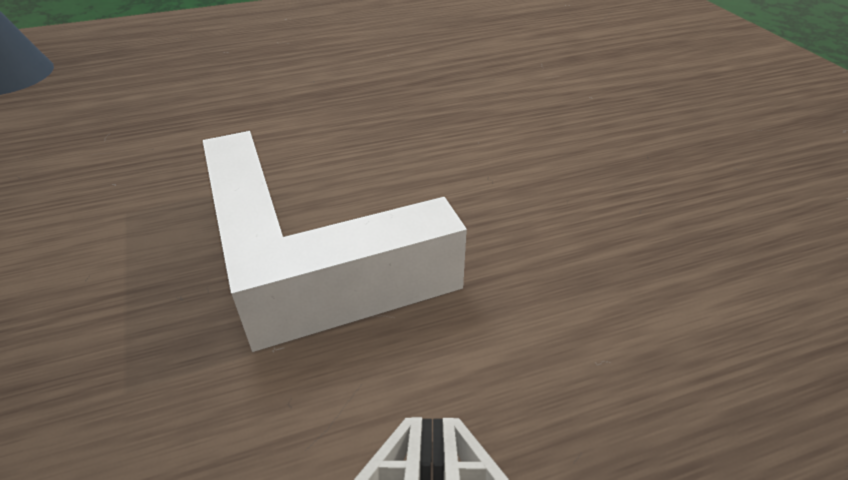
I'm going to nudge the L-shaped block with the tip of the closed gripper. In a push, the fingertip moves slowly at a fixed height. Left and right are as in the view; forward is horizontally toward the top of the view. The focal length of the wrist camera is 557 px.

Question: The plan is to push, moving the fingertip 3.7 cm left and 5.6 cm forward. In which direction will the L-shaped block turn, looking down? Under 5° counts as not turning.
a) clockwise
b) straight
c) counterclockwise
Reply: b

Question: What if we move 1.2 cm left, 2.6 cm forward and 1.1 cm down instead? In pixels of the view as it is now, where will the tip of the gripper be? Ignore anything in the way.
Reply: (391, 365)
